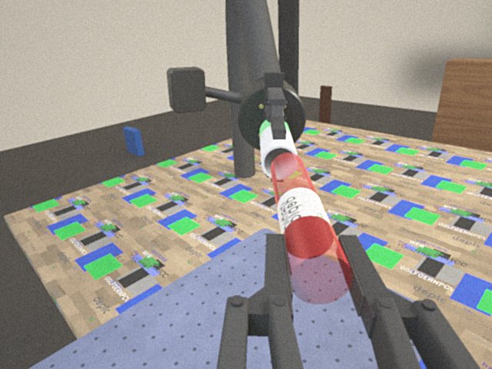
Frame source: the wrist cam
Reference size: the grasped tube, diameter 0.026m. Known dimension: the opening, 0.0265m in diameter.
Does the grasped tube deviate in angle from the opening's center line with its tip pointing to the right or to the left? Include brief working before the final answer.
Tip at (287, 168)
50 mm back along its center line: (295, 197)
If it were straight, that would be at (294, 199)
The difference has a component of 2.2 px to the right
At about 1.6 px/mm, that's 2.2 / 1.6 = 1.4 mm
Its rear end leans asin(1.4 / 50) = 2° that way, so its tip points to the left
Final answer: Left
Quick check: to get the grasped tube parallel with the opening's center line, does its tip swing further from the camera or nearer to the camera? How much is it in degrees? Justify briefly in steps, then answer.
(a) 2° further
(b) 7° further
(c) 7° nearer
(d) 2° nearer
Tip at (287, 168)
50 mm back along its center line: (295, 197)
If it were straight, that would be at (294, 199)
The difference has a component of 2.1 px nearer to the camera
At about 1.38 px/mm, that's 2.1 / 1.38 = 1.5 mm
Its rear end leans asin(1.5 / 50) = 2° that way, so its tip points further from the camera
Final answer: d
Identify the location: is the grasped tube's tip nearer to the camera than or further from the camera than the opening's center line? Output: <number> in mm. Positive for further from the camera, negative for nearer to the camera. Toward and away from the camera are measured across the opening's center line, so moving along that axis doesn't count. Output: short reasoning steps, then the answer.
Tip at (287, 168), opening at (279, 162)
Gap along the axis ≈ 19.9 mm
Pushed straight in, it lands at (285, 159)
Its miss has a component of 2.6 px nearer to the camera
Scale that way ≈ 1.12 px/mm
Offset = 2.6 / 1.12 = 2.3 mm
Final answer: -2.3
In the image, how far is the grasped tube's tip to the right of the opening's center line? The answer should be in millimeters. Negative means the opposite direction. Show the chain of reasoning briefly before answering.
Tip at (287, 168), opening at (279, 162)
Gap along the axis ≈ 19.9 mm
Pushed straight in, it lands at (285, 159)
Its miss has a component of 5.8 px to the right
Scale that way ≈ 1.22 px/mm
Offset = 5.8 / 1.22 = 4.8 mm
Final answer: 4.8
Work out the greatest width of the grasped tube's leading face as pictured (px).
31 px
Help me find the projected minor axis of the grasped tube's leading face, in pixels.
28 px
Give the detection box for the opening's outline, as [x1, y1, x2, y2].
[263, 147, 295, 177]
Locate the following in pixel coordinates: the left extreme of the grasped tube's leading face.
(272, 171)
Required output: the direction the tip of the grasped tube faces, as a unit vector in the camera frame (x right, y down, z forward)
[0.00, -0.41, 0.91]
